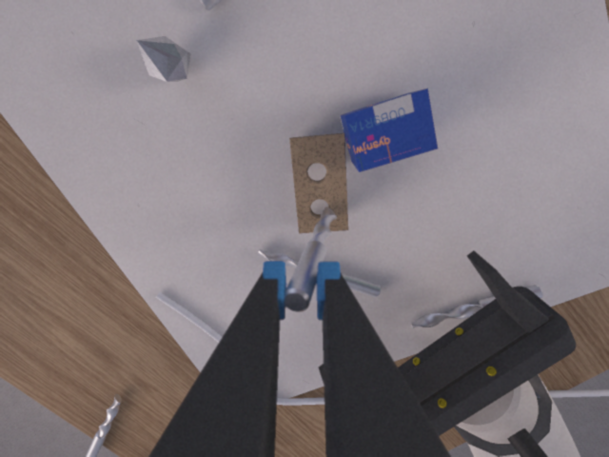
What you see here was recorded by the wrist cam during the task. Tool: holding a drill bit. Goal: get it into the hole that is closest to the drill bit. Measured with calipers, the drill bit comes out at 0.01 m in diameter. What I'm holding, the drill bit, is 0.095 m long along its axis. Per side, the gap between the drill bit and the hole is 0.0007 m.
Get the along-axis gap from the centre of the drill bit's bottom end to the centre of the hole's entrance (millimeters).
1 mm

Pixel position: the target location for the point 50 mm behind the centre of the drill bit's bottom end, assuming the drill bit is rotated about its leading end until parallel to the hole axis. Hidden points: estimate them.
(334, 244)

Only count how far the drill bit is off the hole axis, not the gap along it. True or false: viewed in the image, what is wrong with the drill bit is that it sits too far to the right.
True

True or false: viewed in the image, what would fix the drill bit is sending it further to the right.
False

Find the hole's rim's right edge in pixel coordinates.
(328, 207)

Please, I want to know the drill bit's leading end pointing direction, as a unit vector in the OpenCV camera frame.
[0.21, -0.37, 0.91]

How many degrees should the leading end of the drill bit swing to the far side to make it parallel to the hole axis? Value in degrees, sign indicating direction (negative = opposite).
1.3

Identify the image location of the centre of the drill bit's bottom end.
(330, 213)

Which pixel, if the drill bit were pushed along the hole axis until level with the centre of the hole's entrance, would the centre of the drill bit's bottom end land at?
(330, 212)

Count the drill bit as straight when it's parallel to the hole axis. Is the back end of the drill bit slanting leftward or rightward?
It slants leftward.

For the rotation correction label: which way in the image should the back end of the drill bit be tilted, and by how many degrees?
Right, 9.6°

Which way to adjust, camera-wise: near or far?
Near.

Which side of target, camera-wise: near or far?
Far.

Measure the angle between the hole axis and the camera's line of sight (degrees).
16.5 degrees

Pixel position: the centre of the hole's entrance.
(319, 208)
